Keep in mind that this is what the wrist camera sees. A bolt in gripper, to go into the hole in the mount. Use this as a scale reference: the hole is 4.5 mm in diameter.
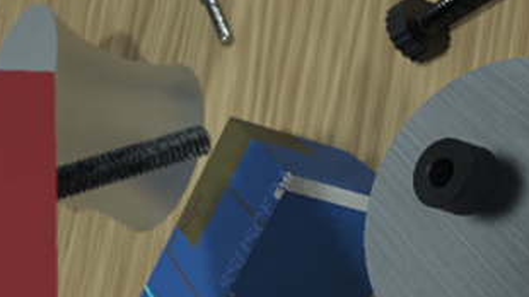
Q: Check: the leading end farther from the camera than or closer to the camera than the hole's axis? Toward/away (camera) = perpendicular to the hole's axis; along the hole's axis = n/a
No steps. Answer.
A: closer

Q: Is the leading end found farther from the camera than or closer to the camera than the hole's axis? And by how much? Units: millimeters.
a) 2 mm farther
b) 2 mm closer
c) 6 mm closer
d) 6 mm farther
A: c

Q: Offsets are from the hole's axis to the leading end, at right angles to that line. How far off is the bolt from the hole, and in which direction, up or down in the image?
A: 5 mm down
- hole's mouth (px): (439, 172)
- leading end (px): (203, 139)
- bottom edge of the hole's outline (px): (434, 187)
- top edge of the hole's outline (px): (445, 157)
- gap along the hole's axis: 42 mm
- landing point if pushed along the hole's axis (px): (459, 212)
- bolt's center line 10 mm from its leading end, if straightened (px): (132, 119)
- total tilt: 29°
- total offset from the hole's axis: 7 mm
